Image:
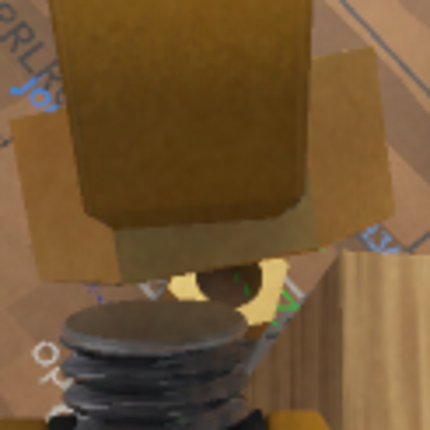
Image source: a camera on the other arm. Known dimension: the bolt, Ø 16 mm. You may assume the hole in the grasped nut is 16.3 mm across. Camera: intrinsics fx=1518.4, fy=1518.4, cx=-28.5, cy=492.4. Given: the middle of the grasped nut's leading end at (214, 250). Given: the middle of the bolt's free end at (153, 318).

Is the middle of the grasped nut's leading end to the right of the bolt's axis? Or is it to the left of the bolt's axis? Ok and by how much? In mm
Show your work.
Leading end at (214, 250), bolt at (153, 318)
Gap along the axis ≈ 4.8 mm
Pushed straight on, it lands at (214, 307)
Its miss has a component of 61.2 px to the right
Scale that way ≈ 12.14 px/mm
Offset = 61.2 / 12.14 = 5.0 mm
=> 5.0 mm right
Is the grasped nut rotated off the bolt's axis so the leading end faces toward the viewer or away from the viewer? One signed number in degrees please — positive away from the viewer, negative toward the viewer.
-5
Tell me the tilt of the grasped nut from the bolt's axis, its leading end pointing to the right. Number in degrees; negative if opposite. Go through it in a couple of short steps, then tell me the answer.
Leading end at (214, 250)
10 mm back along its center line: (194, 128)
If it were straight, that would be at (213, 127)
The difference has a component of 18.3 px to the left
At about 12.51 px/mm, that's 18.3 / 12.51 = 1.5 mm
Its tail end leans asin(1.5 / 10) = 9° that way, so its leading end points to the right
=> 9
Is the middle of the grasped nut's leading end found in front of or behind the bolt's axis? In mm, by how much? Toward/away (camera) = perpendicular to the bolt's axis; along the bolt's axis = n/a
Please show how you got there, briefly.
Leading end at (214, 250), bolt at (153, 318)
Gap along the axis ≈ 4.8 mm
Pushed straight on, it lands at (214, 307)
Its miss has a component of 9.4 px away from the viewer
Scale that way ≈ 2.84 px/mm
Offset = 9.4 / 2.84 = 3.3 mm
=> 3.3 mm behind
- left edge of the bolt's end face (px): (65, 321)
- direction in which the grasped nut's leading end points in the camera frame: [0.19, 0.95, 0.24]
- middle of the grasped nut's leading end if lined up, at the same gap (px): (152, 260)
